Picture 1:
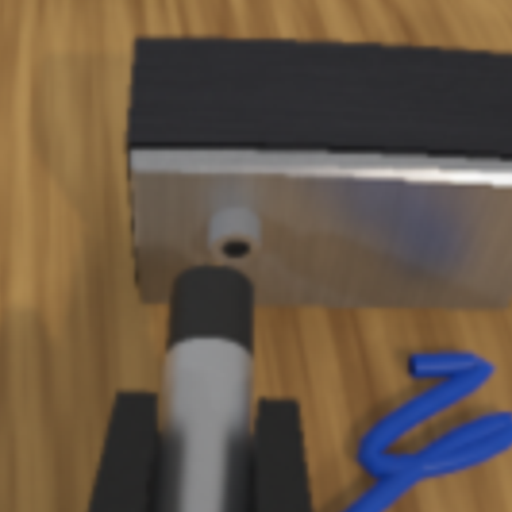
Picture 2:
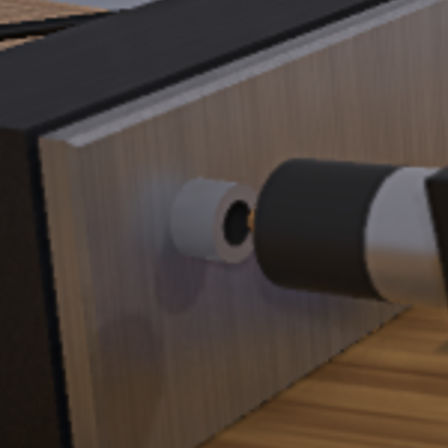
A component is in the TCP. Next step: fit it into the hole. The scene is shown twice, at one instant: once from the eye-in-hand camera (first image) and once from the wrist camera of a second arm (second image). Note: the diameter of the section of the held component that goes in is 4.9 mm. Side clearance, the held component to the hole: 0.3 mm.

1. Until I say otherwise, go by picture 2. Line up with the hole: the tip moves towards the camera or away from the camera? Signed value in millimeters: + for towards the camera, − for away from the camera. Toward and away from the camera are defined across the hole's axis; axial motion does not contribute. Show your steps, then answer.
Picture 2: tip at (258, 219), hole at (237, 223)
Picture 1: tip at (213, 268), hole at (235, 249)
Let g be the gap along the axis, d the offset away from picture 2's camera, and s the offset downward in picture 2
s ≈ -0.8 mm
In picture 2 it looks 2.2 mm out along the axis: 0.8 g + 0.6 d = 2.2
In picture 1 it looks -3.9 mm across the axis (right is positive): 0.89 d - 0.45 s = -3.9
Solving: g = 6.3 mm, d = -4.8 mm
Answer: -4.8
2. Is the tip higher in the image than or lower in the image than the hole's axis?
higher
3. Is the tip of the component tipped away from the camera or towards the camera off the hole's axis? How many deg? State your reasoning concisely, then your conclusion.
If it were straight, the component would be seen about 54° from end-on
It's seen about 51° from end-on
Its back end leans 54 - 51 = 3° towards the camera, so its tip points away from the camera
Answer: away, 3 degrees
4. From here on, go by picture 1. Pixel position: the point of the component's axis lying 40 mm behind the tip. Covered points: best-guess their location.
(203, 477)
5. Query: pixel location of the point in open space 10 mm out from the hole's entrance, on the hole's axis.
(236, 294)
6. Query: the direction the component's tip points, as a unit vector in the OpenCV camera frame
[0.07, -0.80, 0.59]
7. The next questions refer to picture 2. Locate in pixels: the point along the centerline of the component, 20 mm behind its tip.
(406, 235)
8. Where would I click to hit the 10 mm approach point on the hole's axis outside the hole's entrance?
(309, 233)
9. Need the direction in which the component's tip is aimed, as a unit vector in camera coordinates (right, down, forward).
[-0.85, -0.03, 0.53]
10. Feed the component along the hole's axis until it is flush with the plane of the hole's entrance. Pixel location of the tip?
(213, 213)
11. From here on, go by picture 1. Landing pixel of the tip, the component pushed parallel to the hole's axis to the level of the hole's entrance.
(213, 239)
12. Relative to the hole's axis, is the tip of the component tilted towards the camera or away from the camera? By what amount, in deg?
away, 3 degrees
